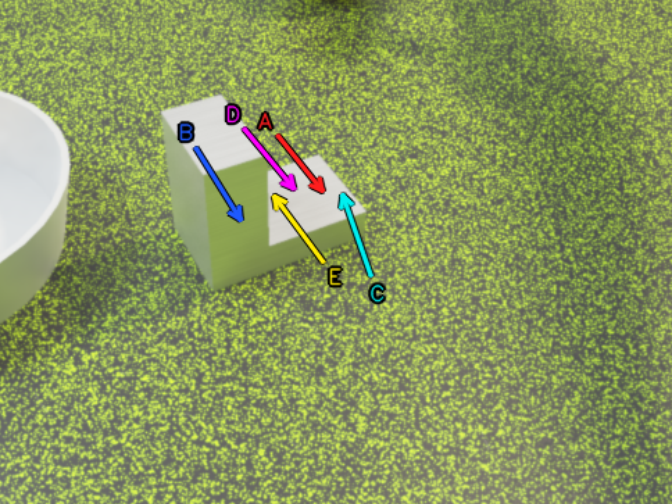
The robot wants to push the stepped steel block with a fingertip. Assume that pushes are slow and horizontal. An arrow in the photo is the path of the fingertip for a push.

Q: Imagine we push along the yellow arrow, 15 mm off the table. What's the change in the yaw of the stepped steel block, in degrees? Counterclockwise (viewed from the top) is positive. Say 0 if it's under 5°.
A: 40
